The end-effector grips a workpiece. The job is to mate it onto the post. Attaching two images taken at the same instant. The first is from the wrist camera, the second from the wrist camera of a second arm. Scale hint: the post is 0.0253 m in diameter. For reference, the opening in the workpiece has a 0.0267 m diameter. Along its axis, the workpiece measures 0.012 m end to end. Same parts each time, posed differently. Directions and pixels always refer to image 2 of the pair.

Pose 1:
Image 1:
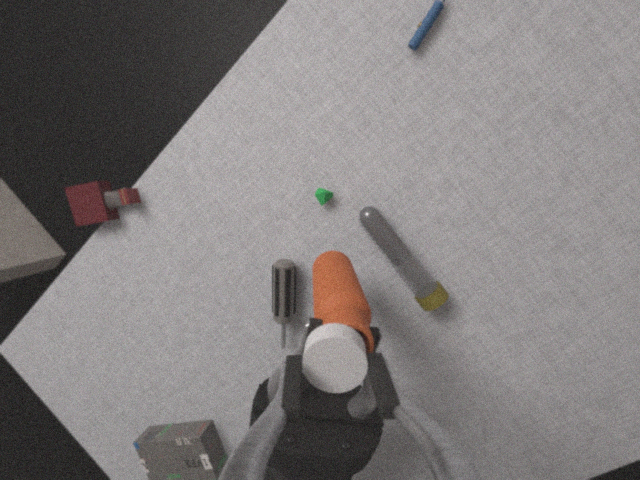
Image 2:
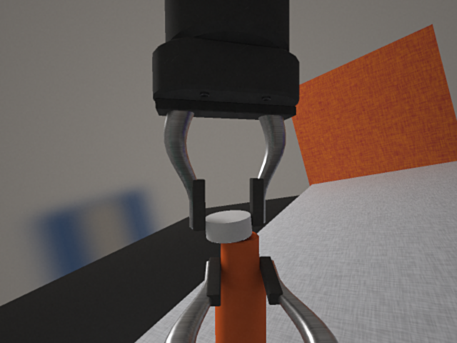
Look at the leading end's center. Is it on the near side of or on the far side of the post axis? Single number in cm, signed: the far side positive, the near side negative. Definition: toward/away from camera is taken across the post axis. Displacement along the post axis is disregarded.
-0.2

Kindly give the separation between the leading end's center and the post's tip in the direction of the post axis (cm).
0.2

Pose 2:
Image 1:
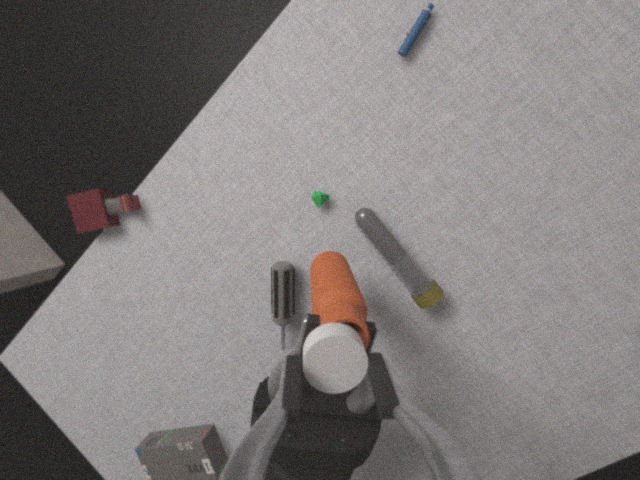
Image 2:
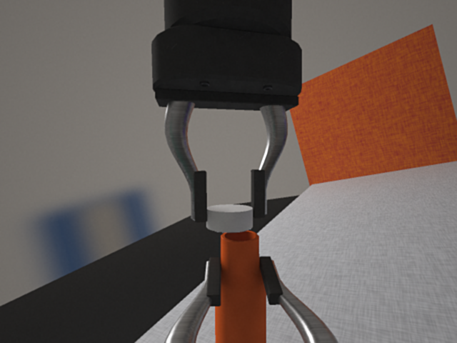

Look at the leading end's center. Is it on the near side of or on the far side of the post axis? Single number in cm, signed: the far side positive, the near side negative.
-0.3

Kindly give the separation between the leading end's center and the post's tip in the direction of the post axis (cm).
0.7

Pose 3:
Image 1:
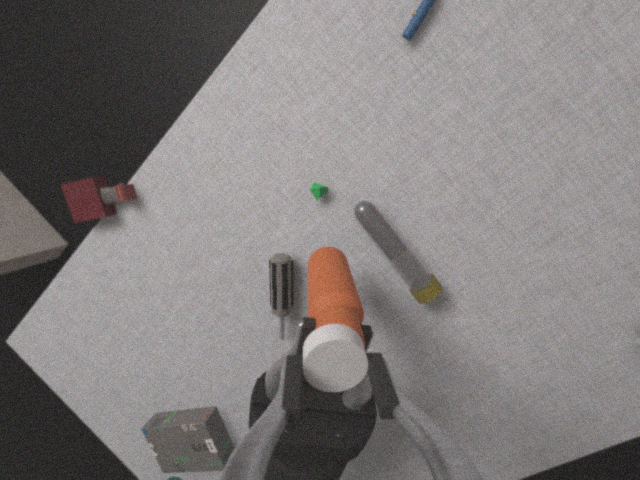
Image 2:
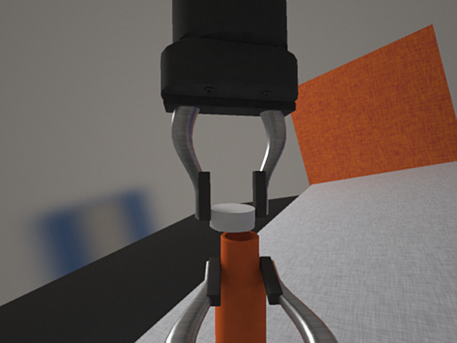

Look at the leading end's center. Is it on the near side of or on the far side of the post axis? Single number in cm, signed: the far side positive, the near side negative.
+0.2

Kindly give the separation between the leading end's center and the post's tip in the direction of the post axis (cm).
0.6
